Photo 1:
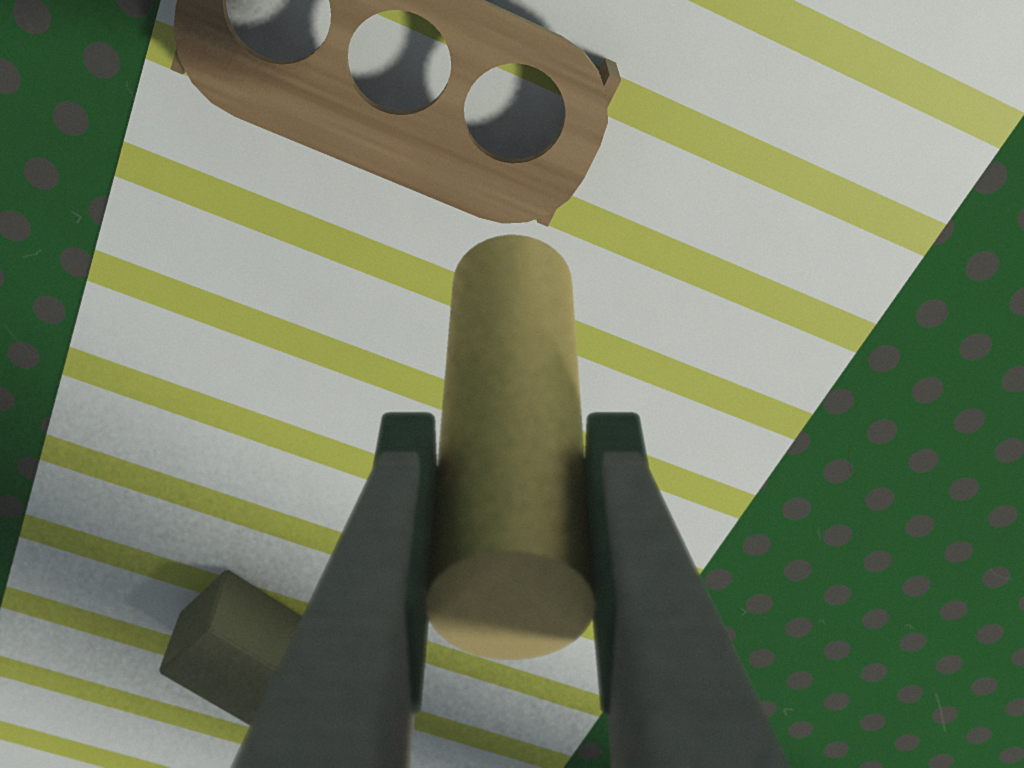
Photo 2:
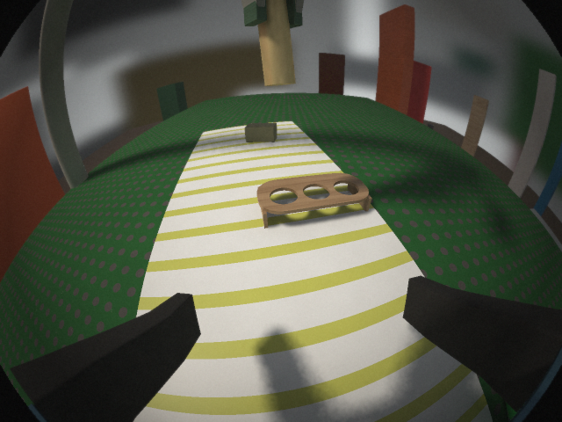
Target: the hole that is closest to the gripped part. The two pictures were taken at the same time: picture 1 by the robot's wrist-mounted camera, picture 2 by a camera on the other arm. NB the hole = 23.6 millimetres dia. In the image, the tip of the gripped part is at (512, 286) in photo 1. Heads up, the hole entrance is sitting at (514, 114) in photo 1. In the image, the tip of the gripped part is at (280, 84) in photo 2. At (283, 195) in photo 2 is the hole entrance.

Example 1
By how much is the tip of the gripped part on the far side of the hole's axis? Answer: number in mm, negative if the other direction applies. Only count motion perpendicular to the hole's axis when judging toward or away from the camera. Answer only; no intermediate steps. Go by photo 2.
1.0
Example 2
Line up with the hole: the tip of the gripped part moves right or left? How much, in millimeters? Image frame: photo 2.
0.0 mm
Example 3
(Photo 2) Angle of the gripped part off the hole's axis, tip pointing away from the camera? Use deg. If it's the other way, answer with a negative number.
-6
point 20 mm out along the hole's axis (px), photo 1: (514, 143)
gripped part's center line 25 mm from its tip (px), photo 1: (511, 382)
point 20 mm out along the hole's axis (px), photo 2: (283, 174)
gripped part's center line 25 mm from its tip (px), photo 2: (276, 48)
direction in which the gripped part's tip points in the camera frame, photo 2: [0.10, 0.83, 0.55]
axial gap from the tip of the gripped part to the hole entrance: 86.6 mm
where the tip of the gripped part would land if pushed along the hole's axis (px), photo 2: (283, 194)
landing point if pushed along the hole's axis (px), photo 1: (512, 118)
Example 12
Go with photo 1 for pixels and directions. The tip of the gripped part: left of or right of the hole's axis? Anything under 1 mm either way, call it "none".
none
